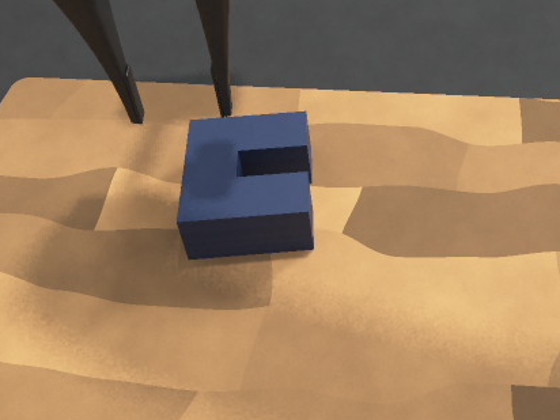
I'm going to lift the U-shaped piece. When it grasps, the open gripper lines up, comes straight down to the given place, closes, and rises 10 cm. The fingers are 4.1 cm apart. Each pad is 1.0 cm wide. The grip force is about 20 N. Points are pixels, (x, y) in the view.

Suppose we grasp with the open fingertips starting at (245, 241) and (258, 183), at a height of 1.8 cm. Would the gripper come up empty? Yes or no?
No
